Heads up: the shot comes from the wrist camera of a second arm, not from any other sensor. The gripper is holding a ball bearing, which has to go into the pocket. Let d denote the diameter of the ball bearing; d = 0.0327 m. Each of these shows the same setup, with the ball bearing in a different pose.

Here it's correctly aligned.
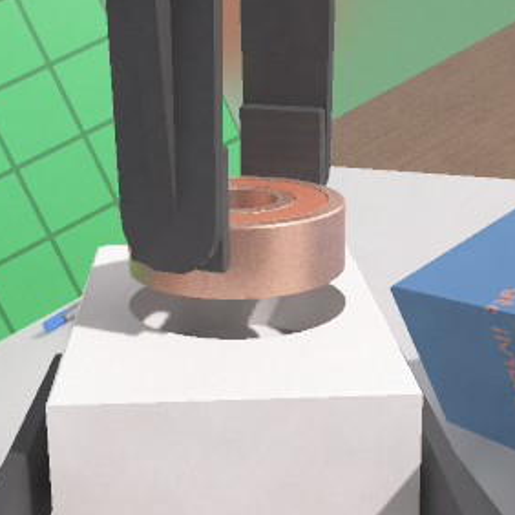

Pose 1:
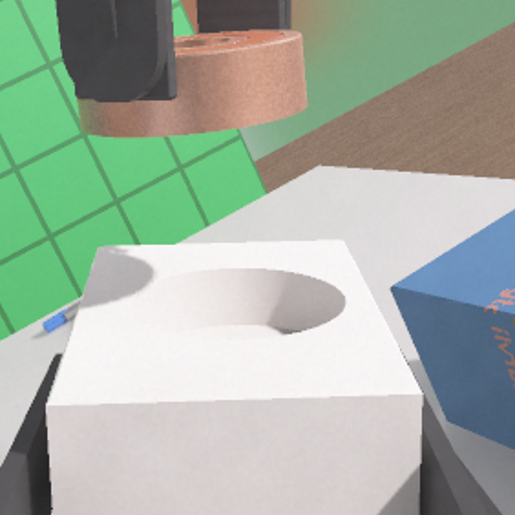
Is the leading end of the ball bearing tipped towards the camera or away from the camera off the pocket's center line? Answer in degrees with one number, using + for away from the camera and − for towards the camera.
0
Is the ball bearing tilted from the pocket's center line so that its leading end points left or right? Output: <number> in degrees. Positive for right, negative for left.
+5
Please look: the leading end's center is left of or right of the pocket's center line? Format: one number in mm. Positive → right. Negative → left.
-5.8
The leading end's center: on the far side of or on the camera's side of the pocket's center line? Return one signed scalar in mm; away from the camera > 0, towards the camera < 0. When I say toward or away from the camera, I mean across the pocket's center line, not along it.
-2.2
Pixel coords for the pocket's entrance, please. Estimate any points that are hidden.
x=237, y=300
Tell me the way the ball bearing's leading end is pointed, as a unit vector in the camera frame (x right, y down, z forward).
[0.10, 0.96, 0.25]

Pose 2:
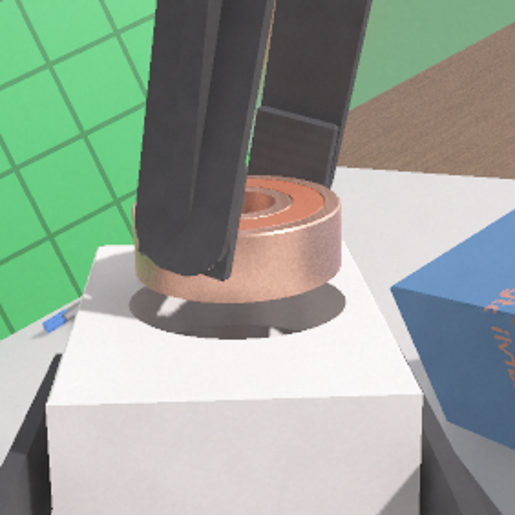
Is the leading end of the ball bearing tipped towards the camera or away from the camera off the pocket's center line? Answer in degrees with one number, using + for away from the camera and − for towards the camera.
+3
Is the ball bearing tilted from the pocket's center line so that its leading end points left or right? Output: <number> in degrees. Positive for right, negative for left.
+1
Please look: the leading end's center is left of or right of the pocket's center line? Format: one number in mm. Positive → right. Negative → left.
+0.2
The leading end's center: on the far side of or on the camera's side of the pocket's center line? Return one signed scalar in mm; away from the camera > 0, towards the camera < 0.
+7.0
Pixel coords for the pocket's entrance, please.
x=237, y=300
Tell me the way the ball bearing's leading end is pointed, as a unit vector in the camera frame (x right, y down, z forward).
[0.04, 0.95, 0.30]

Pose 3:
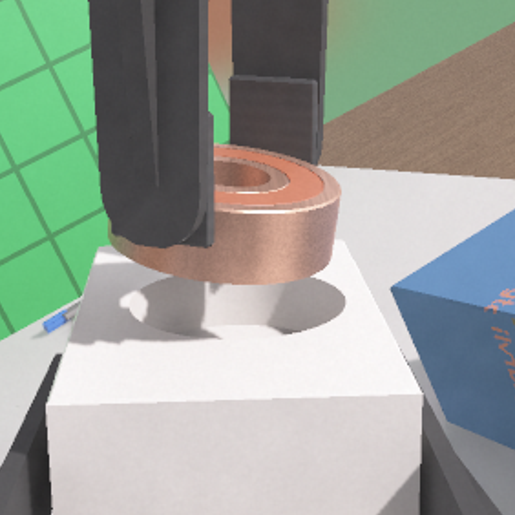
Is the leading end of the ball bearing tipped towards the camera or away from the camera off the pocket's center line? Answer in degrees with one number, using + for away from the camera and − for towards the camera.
+5
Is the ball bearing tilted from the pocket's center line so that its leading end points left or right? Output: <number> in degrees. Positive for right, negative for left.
-7
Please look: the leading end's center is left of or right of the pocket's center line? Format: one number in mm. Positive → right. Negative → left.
-2.4
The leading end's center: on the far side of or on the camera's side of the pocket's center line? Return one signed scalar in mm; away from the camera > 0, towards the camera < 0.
-5.5
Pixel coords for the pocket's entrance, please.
x=237, y=300
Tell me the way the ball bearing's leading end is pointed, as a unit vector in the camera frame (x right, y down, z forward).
[-0.11, 0.94, 0.32]

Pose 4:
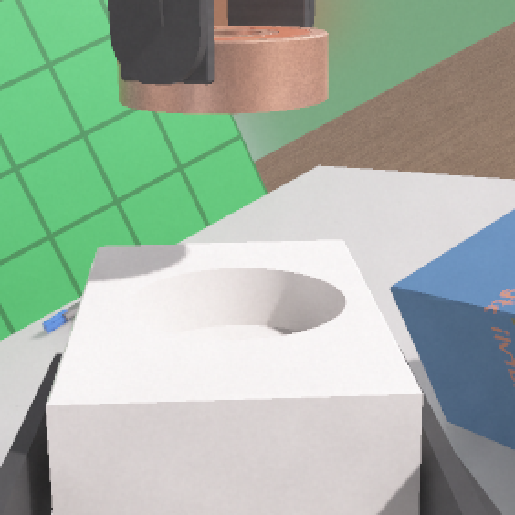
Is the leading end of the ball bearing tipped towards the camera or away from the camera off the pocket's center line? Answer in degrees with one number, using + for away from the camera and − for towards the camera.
0
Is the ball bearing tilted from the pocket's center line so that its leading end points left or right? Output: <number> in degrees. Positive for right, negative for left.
0
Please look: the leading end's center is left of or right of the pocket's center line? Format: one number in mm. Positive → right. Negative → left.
-1.7
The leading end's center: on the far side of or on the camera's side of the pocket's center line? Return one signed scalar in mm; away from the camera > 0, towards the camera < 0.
+11.7
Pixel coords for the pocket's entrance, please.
x=237, y=300
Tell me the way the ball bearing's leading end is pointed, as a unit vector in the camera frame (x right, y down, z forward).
[0.01, 0.97, 0.25]

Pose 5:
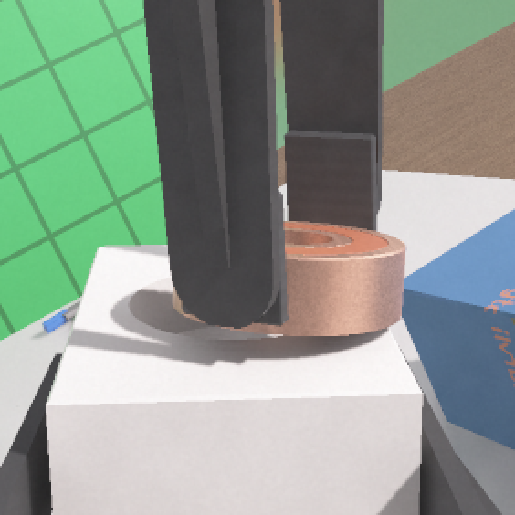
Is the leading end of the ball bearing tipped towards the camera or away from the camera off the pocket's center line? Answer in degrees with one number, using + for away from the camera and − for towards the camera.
-6
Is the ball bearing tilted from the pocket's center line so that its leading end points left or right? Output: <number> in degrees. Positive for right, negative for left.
-3
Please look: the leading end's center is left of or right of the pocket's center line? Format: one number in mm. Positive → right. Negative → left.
+7.3
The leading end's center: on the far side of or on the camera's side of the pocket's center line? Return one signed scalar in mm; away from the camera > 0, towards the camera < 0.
-9.6
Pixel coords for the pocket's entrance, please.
x=237, y=300
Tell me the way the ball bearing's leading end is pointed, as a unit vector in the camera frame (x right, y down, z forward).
[-0.04, 0.99, 0.14]

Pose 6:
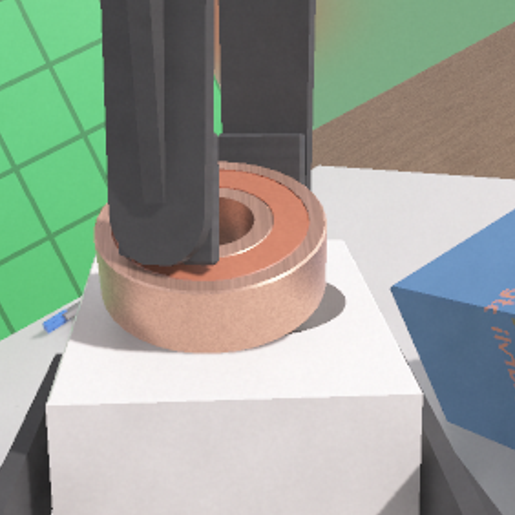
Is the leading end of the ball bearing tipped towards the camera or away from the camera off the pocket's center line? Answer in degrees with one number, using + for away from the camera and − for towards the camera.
+20
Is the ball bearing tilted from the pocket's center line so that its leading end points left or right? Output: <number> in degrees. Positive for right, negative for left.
+2
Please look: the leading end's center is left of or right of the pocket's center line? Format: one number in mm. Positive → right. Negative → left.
-3.5
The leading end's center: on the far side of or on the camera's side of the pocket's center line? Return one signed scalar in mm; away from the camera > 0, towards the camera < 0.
-6.5
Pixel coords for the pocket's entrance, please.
x=237, y=300
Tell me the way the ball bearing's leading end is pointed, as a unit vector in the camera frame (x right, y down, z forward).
[0.03, 0.83, 0.56]
